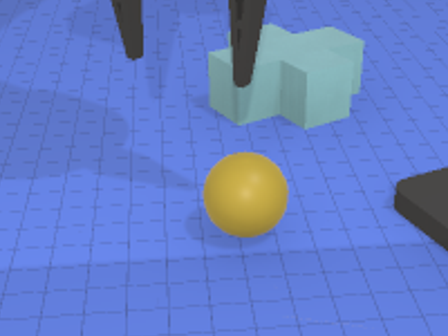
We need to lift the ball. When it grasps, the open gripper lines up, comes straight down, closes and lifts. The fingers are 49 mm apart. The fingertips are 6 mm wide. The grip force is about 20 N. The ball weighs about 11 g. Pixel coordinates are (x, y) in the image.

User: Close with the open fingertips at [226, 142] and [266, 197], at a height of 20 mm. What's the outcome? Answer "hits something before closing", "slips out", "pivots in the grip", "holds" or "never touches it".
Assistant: hits something before closing
